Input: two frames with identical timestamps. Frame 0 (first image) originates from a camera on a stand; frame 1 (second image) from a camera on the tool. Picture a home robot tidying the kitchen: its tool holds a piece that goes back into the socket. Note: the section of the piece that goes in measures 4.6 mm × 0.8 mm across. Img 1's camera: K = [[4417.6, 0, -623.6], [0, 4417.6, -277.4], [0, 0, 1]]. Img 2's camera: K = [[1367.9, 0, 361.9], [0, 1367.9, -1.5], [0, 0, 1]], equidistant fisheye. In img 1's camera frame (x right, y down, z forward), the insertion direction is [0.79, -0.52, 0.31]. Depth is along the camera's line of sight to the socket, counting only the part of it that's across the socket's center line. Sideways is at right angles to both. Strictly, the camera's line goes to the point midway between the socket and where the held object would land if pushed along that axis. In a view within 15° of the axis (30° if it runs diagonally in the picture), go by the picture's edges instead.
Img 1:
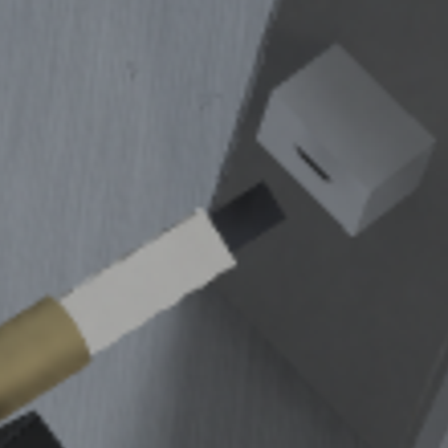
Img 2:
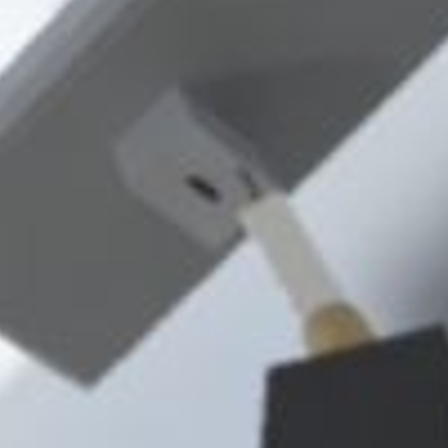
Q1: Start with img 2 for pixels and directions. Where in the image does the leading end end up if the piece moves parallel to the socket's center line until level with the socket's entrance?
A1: (238, 162)
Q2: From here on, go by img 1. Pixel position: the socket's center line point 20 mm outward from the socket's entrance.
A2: (170, 272)
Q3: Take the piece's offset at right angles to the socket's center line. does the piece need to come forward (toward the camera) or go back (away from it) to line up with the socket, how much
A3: forward, 4.9 mm
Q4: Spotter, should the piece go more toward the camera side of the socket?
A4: Yes
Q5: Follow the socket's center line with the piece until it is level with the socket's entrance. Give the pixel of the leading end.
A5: (299, 180)
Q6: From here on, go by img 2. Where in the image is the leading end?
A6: (246, 179)
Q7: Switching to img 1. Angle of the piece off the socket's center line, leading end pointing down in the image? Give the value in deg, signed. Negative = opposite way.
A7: 5
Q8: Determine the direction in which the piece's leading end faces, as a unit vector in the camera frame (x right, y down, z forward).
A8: [0.84, -0.47, 0.28]
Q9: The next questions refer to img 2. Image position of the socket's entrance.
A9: (204, 188)
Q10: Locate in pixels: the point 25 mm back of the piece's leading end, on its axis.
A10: (326, 318)
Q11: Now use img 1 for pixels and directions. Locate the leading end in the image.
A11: (273, 199)
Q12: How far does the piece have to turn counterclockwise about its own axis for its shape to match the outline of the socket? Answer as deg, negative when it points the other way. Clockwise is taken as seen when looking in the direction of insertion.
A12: 22
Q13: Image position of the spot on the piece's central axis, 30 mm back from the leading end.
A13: (45, 344)
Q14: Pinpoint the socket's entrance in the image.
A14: (312, 164)
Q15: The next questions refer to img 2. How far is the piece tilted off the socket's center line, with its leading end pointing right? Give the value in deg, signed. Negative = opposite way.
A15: -2
